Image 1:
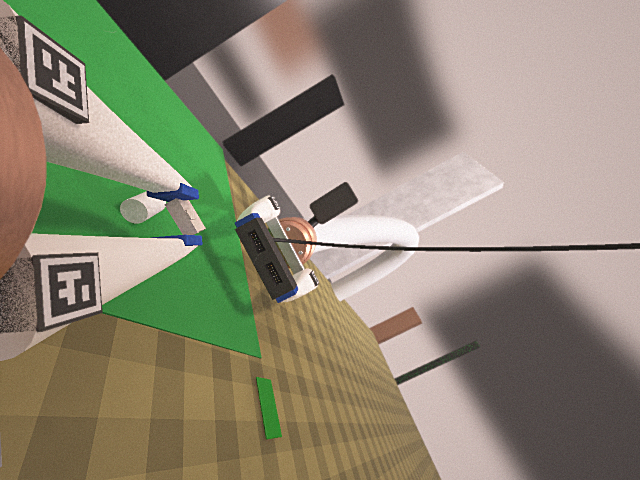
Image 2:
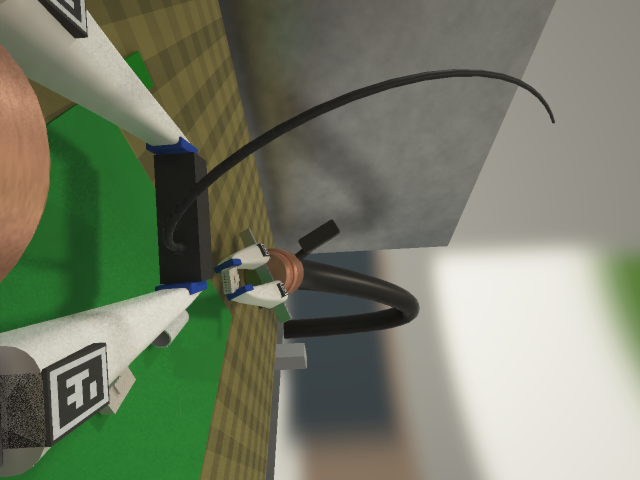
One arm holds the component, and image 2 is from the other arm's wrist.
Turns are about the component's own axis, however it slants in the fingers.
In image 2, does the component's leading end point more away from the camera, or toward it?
toward

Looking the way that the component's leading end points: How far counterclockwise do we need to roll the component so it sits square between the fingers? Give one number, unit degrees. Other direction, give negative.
-23

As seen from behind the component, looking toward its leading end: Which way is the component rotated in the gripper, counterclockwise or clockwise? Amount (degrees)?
23° counterclockwise

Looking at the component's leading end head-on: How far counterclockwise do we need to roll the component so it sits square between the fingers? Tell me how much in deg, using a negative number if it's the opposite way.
23

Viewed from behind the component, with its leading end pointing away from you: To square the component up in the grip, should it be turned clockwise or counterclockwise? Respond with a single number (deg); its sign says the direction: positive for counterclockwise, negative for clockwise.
-23
